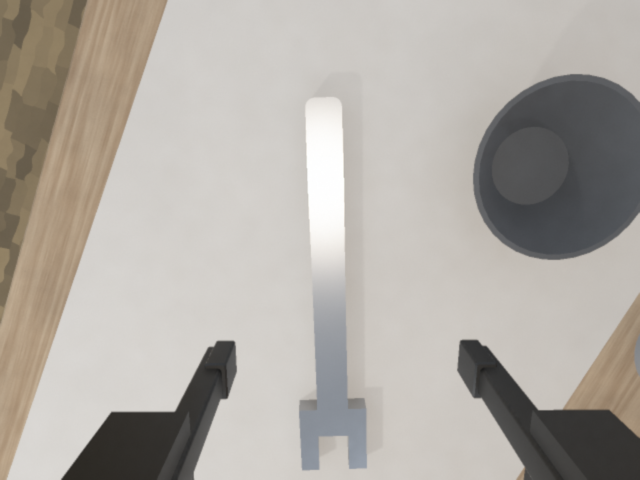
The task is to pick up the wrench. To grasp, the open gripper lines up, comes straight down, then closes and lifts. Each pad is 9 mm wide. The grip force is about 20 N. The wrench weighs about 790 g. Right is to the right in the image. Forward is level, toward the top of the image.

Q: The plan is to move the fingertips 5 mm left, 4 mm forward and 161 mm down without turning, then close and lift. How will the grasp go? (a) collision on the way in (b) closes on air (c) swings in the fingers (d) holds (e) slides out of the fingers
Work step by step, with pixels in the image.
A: Open fingertips: (270, 237) and (378, 236)
Their height above the table: 8 mm
Way in: clear.
The fingers overlap it by 6 mm from their tips.
Width at the pads: 23 mm
Once gripped, the pads press on it head-on.
Weight: about 790 g
Center of mass: (329, 316), 60 mm horizontally from the middle of where it's gripped
That's more twist than the pads can resist.
Answer: c
